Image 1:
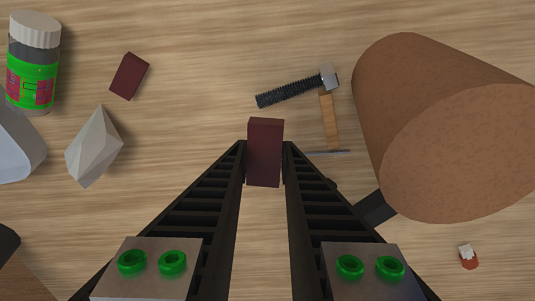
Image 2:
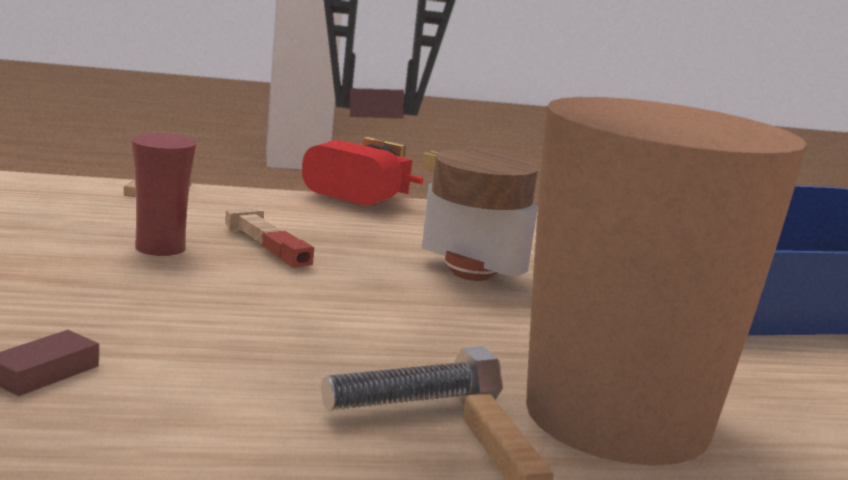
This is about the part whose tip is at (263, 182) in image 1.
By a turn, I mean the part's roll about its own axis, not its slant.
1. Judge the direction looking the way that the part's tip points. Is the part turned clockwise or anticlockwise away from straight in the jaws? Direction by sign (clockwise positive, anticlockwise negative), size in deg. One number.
4.6
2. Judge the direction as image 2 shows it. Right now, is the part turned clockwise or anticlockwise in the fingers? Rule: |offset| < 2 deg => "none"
Anticlockwise
